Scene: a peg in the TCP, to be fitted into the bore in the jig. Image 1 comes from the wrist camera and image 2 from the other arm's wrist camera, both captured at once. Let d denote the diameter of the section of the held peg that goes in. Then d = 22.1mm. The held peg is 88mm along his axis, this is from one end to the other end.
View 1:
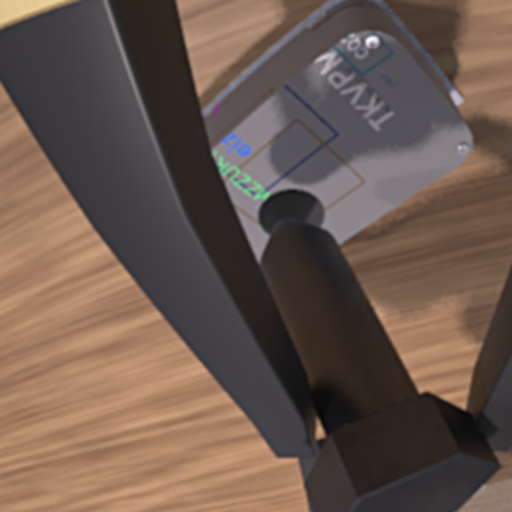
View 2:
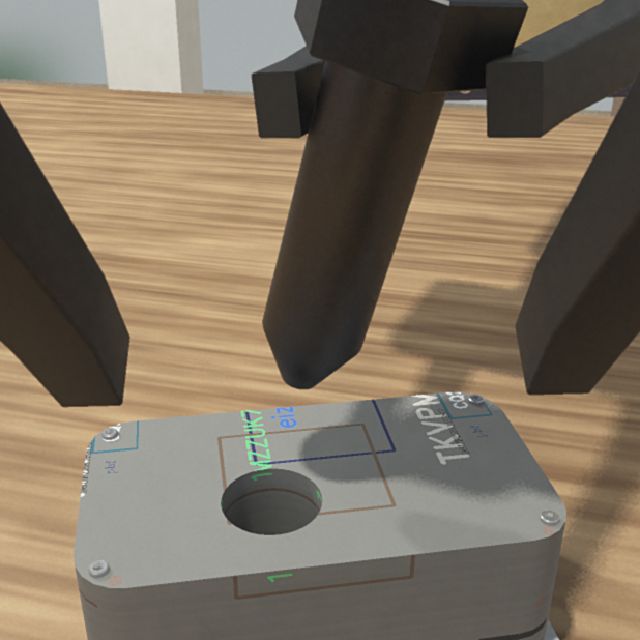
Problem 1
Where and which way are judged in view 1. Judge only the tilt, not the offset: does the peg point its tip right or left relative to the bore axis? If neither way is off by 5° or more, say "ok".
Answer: left
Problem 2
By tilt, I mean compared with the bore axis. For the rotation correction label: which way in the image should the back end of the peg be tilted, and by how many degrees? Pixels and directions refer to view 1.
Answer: Left, 15°
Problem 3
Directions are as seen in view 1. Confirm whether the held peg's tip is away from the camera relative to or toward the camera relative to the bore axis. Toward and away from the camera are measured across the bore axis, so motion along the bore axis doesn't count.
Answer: toward
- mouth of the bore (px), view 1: [291, 215]
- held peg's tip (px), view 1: [285, 229]
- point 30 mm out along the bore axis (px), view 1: [293, 277]
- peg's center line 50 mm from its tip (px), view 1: [346, 359]
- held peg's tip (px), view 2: [299, 377]
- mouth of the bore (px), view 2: [271, 500]
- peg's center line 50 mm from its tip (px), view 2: [357, 177]
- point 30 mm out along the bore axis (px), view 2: [268, 385]
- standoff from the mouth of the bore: 2.42 cm
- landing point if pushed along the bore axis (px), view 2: [299, 465]
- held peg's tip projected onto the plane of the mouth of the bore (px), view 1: [285, 182]
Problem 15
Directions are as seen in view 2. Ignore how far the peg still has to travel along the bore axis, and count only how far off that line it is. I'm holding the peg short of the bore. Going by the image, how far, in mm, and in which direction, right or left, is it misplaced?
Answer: 6.6 mm, right
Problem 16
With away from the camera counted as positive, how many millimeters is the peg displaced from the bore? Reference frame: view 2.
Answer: 12.2 mm
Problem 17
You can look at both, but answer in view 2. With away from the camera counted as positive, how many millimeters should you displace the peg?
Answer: -12.2 mm
